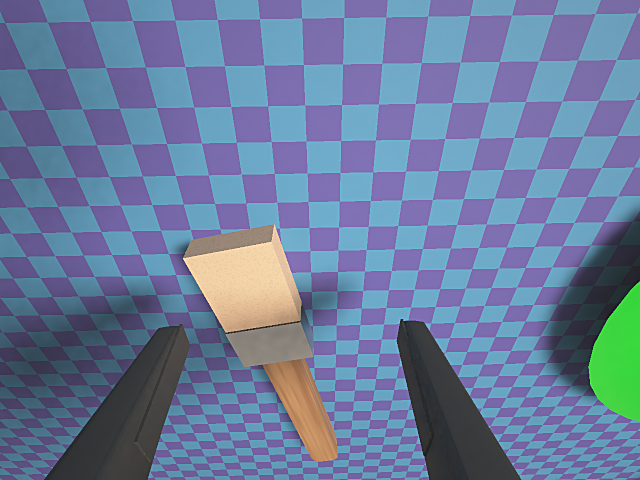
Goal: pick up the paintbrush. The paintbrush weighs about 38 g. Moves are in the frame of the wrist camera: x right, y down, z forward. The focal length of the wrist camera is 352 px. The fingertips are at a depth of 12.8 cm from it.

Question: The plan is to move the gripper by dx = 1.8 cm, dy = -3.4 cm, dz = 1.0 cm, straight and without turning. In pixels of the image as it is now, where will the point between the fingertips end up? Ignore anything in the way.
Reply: (340, 238)

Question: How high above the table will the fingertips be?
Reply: 0.7 cm

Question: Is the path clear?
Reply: No.

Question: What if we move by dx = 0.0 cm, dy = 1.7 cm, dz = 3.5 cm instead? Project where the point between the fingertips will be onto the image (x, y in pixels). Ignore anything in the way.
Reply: (298, 349)

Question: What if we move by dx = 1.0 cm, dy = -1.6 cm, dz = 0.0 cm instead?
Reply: (320, 288)
